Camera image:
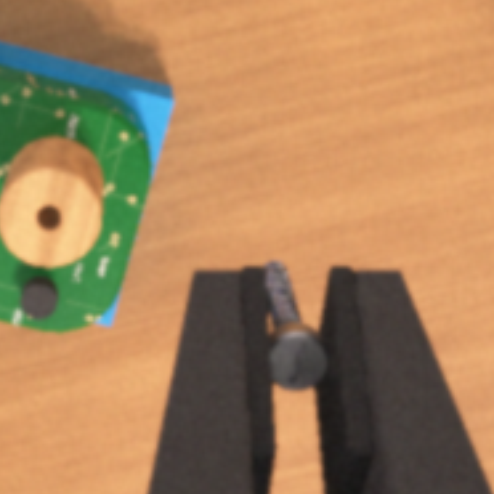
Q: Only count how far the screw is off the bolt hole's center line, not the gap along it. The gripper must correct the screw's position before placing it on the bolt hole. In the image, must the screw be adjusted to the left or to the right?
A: To the left
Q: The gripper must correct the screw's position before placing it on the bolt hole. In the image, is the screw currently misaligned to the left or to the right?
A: To the right
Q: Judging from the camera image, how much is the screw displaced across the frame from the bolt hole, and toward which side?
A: 25.8 mm toward the right
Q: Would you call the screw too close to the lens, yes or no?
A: Yes
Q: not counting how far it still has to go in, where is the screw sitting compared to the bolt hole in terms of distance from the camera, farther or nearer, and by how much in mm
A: nearer, 2.2 mm
